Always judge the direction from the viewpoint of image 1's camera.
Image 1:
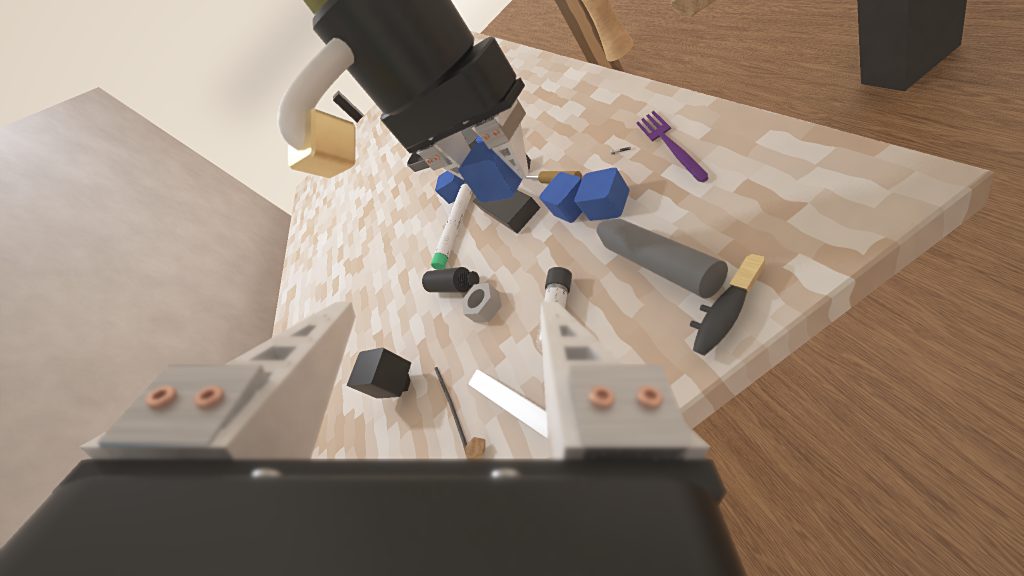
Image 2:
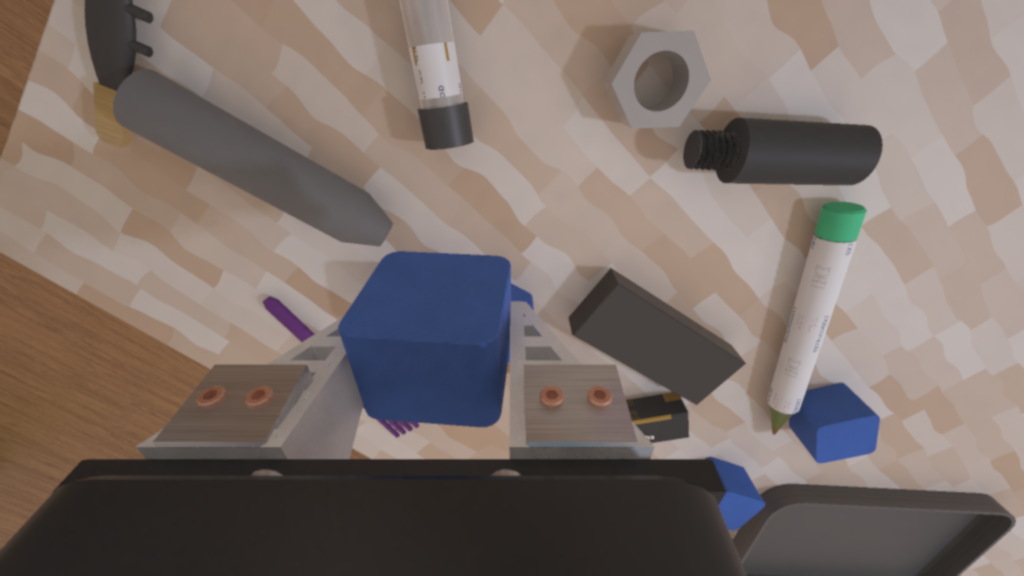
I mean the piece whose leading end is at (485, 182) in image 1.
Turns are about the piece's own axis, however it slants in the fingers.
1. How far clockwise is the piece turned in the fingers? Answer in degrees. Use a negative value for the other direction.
5.1
